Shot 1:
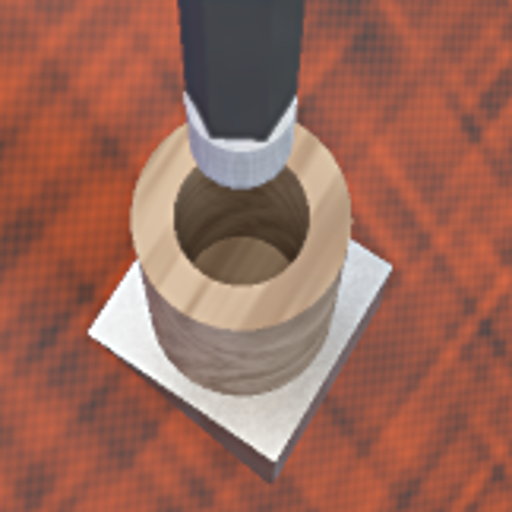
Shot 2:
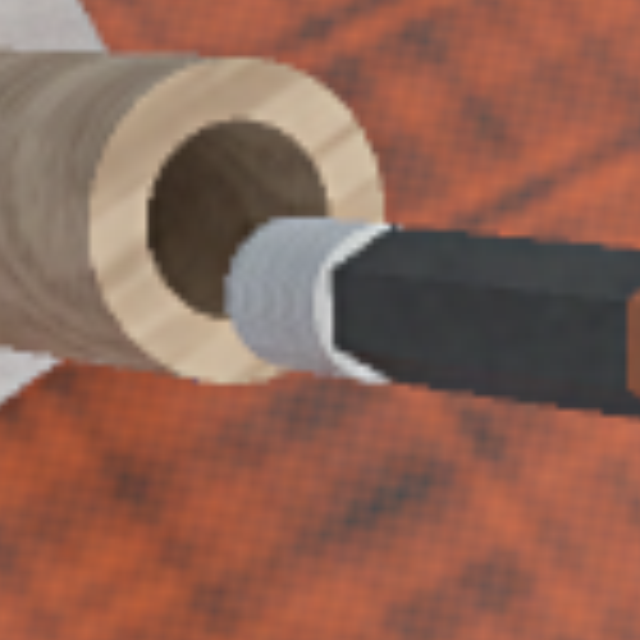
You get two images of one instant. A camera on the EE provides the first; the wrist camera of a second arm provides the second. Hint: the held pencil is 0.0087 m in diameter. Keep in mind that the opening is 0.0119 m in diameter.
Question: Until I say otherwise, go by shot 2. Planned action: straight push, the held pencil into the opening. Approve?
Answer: Not yet. Move the held pencil 3.8 mm toward the top of the picture and 1.2 mm away from the viewer. Then guide it straight in.
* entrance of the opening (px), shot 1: (241, 216)
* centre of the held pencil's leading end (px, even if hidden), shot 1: (241, 139)
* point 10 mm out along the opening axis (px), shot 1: (241, 187)
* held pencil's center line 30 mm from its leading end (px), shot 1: (241, 22)
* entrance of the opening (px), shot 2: (238, 220)
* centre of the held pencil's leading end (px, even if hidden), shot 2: (288, 291)
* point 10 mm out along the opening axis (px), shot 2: (312, 227)
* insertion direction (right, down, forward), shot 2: [-0.50, 0.04, 0.87]
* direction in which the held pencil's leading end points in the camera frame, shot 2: [-0.50, 0.04, 0.87]
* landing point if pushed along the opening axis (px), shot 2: (212, 282)
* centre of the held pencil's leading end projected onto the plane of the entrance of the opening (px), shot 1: (241, 170)
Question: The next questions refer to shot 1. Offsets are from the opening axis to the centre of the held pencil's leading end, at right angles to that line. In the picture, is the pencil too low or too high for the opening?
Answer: It's too high in the picture.
